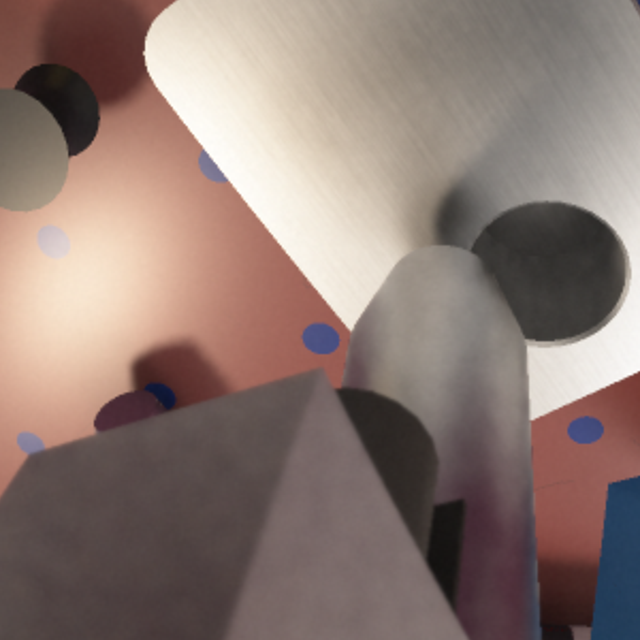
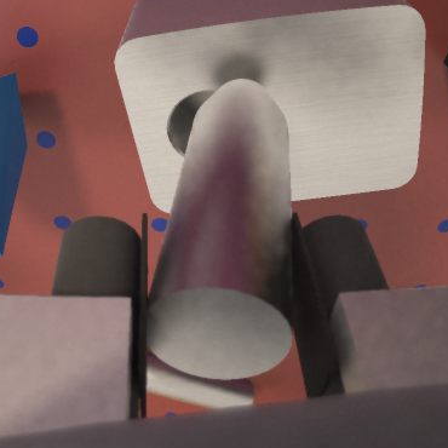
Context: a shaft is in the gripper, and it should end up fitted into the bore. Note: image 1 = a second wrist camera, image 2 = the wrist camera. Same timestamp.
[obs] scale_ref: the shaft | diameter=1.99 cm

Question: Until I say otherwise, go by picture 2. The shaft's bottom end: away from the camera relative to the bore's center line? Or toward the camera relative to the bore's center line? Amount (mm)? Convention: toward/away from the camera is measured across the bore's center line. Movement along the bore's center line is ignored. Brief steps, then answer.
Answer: Picture 2: leading end at (242,105), bore at (210,129)
Picture 1: leading end at (442,291), bore at (546,277)
Let g be the gap along the axis, d the offset away from picture 2's camera, and s the offset to the right in picture 2
s ≈ 7.9 mm
In picture 2 it looks -5.2 mm out along the axis: 0.52 g + 0.85 d - 0.05 s = -5.2
In picture 1 it looks 1.0 mm out along the axis: 0.51 g - 0.33 d - 0.79 s = 1.0
Solving: g = 7.6 mm, d = -10.3 mm
Answer: toward, 10.3 mm
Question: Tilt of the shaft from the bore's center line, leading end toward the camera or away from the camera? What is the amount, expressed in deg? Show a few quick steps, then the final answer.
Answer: If it were straight, the shaft would be seen about 29° from end-on
It's seen about 28° from end-on
Its tail end leans 29 - 28 = 1° toward the camera, so its leading end points away from the camera
Answer: away, 1°
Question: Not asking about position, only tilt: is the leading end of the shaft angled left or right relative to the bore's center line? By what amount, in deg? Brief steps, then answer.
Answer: Leading end at (242,105)
50 mm back along its center line: (225,264)
If it were straight, that would be at (259,269)
The difference has a component of 34.2 px left
At about 6.68 px/mm, that's 34.2 / 6.68 = 5.1 mm
Its tail end leans asin(5.1 / 50) = 6° that way, so its leading end points right
Answer: right, 6°
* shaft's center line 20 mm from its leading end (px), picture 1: (434,408)
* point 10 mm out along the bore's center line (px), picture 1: (548,320)
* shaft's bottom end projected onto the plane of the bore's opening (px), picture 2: (240,90)
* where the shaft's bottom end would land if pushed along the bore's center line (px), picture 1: (446,259)
